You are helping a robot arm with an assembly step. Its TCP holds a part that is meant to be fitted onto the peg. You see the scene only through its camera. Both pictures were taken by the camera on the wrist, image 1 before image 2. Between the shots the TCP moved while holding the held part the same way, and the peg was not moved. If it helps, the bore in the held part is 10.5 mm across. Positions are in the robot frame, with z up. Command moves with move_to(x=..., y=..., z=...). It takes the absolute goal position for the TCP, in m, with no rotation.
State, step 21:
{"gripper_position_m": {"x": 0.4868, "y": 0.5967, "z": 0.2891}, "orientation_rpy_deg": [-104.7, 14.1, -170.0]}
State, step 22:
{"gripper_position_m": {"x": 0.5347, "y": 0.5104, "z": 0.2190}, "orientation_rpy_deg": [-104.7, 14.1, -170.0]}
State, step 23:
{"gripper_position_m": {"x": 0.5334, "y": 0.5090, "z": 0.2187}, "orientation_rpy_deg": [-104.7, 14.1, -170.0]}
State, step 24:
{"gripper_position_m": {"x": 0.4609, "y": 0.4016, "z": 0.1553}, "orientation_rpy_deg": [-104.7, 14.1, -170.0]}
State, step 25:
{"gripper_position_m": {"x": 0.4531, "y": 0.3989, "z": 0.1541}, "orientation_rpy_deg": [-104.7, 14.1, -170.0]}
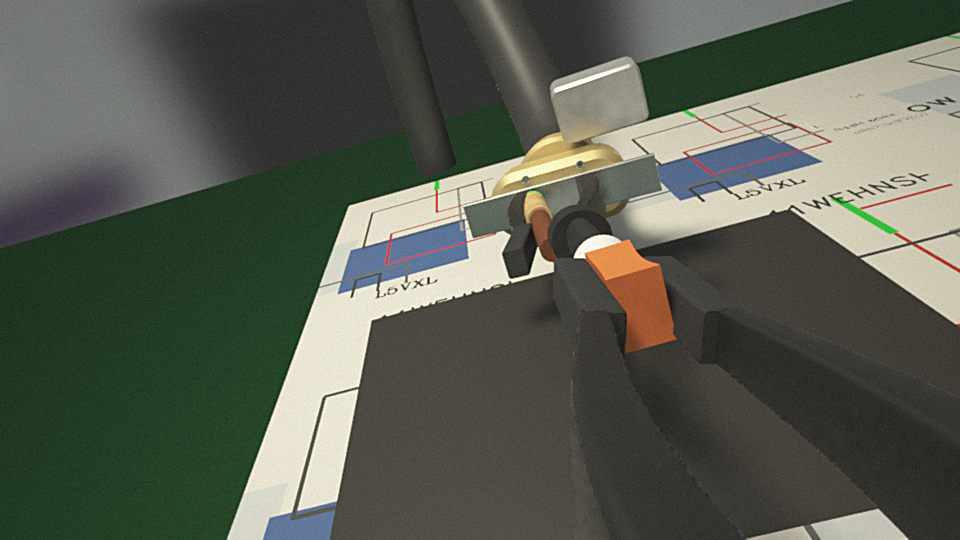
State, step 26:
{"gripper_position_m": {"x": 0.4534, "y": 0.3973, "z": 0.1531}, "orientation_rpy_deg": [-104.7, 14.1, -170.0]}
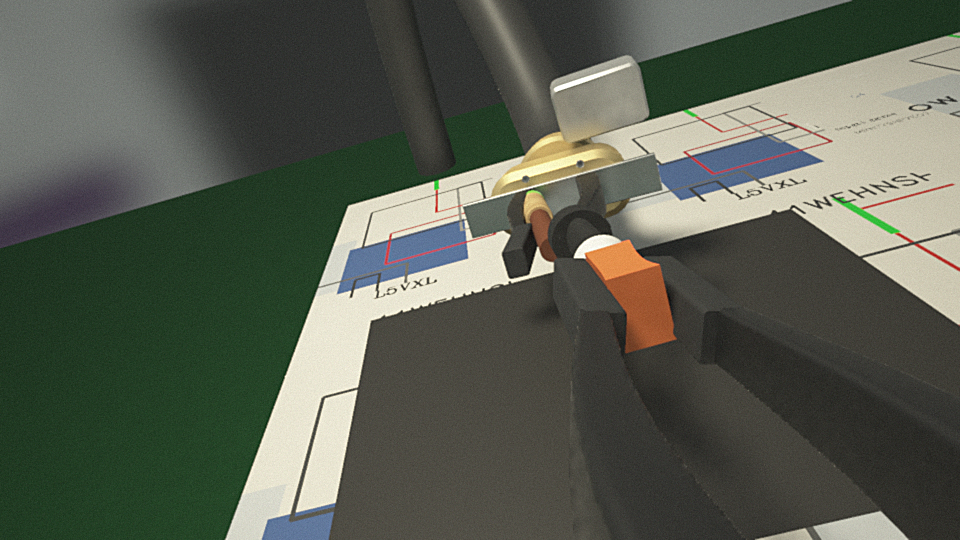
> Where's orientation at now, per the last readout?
[-104.7, 14.1, -170.0]
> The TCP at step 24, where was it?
{"x": 0.4609, "y": 0.4016, "z": 0.1553}
